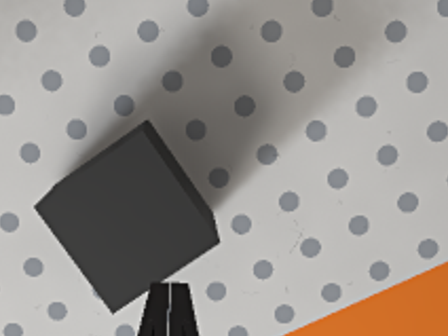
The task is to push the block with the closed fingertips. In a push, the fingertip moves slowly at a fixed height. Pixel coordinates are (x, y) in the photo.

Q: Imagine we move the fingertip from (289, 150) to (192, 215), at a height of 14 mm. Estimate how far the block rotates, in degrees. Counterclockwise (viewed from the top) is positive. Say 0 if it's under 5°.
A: -26
